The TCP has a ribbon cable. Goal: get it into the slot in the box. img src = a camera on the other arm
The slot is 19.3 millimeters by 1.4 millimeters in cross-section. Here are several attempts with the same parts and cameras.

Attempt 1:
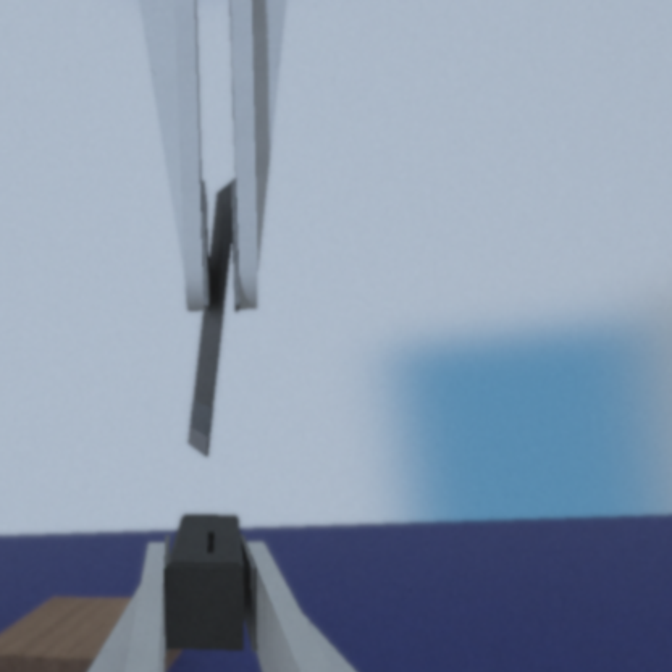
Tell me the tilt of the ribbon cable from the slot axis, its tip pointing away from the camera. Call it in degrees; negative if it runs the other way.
1
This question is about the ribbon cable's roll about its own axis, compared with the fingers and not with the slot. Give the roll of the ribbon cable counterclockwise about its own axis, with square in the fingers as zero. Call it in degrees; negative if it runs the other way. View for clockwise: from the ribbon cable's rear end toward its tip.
15

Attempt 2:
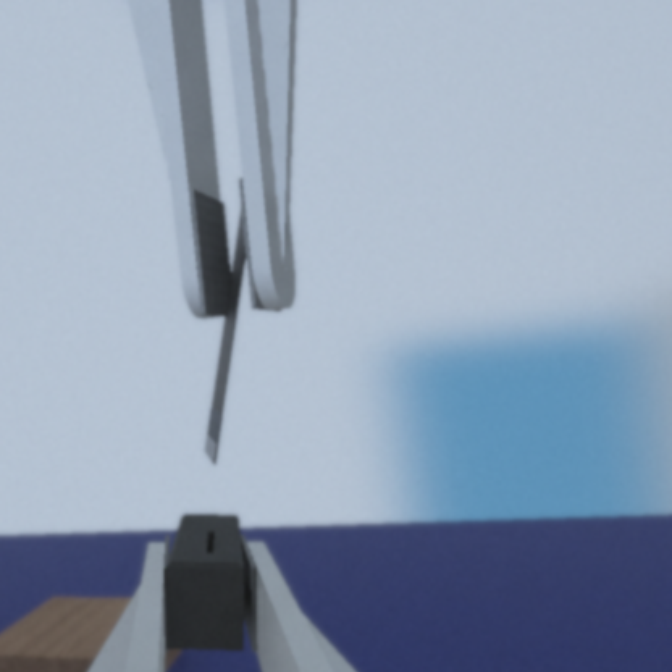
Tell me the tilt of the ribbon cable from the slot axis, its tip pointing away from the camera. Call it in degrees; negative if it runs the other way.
1
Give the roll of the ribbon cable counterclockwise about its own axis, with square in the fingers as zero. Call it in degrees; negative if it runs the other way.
30

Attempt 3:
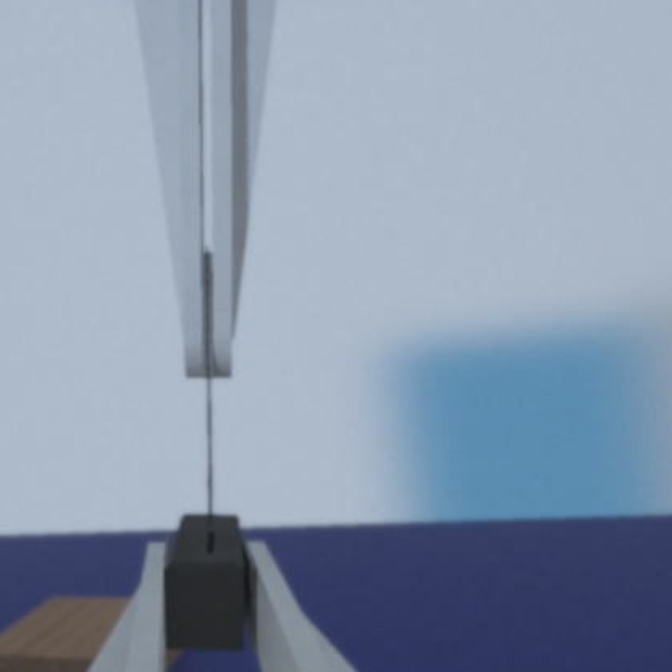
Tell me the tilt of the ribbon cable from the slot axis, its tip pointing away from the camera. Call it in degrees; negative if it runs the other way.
0
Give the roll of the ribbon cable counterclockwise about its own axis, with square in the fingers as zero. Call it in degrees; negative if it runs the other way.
0

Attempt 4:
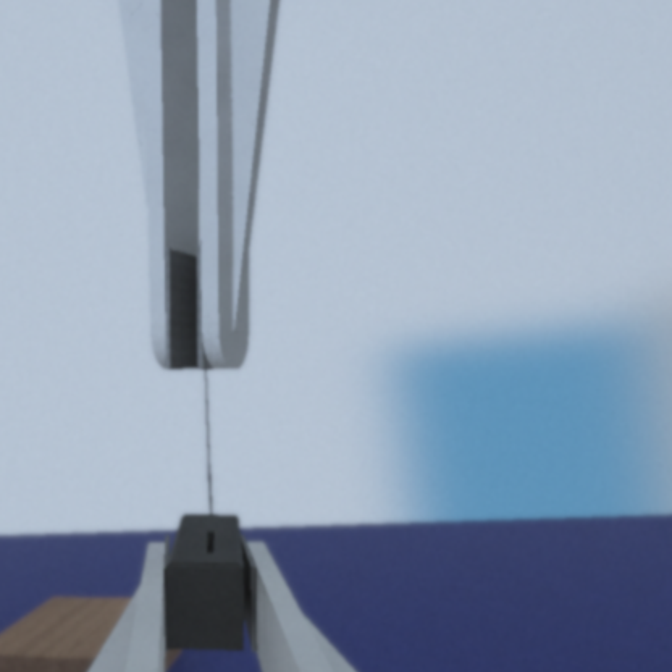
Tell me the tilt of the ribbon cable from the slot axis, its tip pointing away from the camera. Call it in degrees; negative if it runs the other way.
-4
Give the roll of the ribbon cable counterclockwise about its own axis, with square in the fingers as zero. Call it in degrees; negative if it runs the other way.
26

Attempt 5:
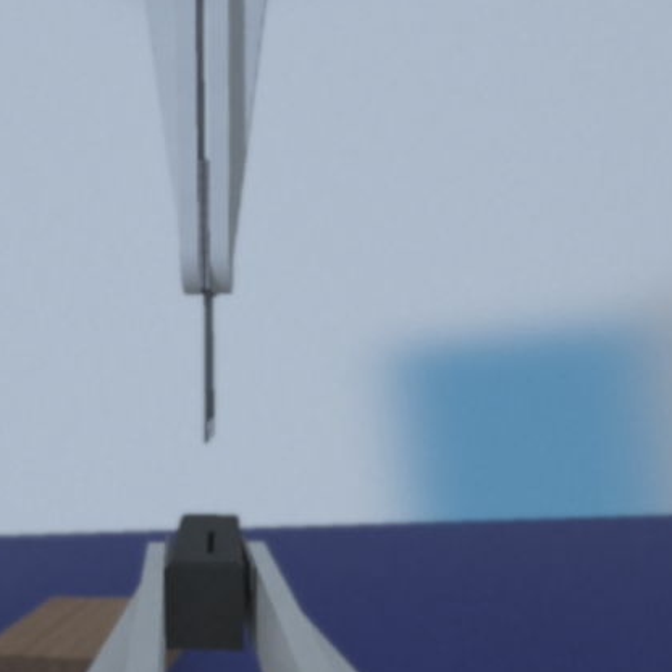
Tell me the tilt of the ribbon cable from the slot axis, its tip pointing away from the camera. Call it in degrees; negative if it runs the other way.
0
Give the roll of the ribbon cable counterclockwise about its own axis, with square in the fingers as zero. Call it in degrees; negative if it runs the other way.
0

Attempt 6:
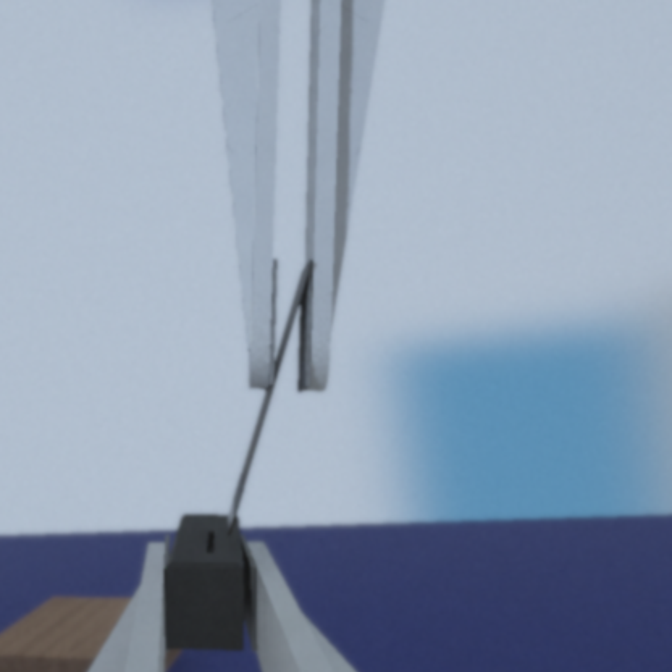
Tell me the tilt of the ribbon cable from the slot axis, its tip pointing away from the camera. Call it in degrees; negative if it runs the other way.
0
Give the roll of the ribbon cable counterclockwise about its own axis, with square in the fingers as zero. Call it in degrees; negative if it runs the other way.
0

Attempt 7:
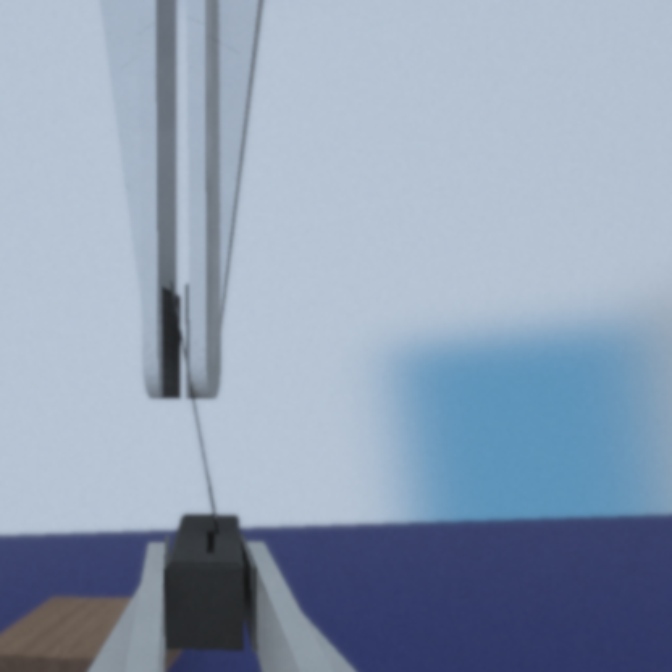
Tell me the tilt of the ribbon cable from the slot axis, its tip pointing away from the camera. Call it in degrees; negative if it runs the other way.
0
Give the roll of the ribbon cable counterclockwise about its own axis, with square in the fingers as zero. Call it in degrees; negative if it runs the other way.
13

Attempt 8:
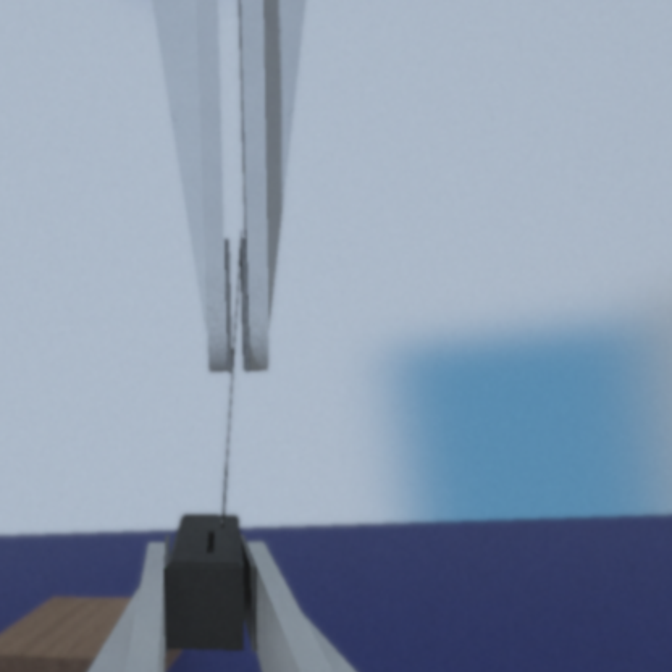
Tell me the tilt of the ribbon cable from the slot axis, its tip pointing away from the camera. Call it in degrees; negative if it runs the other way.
-3
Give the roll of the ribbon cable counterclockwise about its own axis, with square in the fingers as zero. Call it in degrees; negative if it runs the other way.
0
